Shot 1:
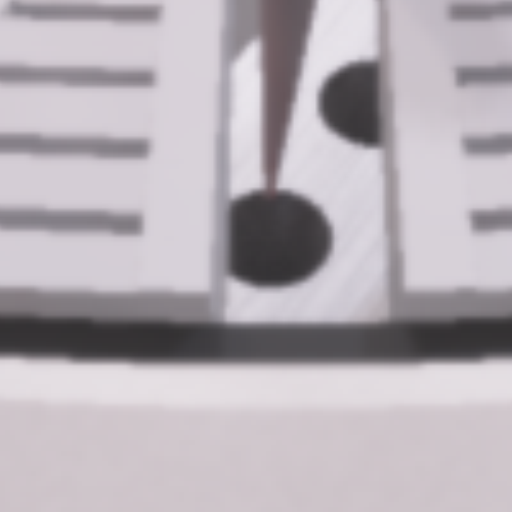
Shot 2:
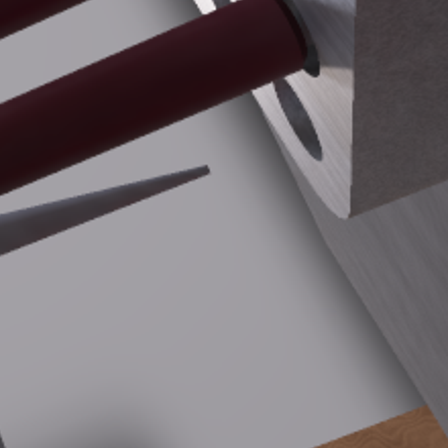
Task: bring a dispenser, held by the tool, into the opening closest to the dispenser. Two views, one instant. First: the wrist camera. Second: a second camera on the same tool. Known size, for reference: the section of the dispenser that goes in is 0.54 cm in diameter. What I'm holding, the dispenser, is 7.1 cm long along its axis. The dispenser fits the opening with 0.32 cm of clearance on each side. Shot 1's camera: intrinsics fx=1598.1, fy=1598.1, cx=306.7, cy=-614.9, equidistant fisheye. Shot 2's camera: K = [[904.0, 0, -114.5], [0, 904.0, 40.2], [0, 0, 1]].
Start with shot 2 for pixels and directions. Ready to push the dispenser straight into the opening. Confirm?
No. Swing the dispenser's tail end 5 deg toward the bottom of the picture, pivoting on its tip. Shift the dispenser 3 mm further from the camera. Then push it straight in.

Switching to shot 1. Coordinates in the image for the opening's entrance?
(270, 237)

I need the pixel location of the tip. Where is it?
(269, 193)

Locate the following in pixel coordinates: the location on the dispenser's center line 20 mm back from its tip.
(284, 39)

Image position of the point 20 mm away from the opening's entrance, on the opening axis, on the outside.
(270, 111)

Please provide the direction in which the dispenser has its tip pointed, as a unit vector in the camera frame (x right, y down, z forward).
[-0.07, 0.92, 0.38]

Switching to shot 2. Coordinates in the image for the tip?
(208, 169)

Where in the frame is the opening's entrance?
(296, 116)

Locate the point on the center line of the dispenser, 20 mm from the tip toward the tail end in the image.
(48, 219)

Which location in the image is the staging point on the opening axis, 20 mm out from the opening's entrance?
(139, 180)

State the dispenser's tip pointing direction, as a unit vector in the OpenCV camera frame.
[0.92, -0.34, -0.20]

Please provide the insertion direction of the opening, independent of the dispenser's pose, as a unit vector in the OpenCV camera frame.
[0.90, -0.41, -0.15]

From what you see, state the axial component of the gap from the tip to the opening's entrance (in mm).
12 mm

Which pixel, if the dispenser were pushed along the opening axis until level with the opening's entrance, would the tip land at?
(308, 128)

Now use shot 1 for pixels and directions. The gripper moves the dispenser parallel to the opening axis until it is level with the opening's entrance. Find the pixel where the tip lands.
(269, 265)
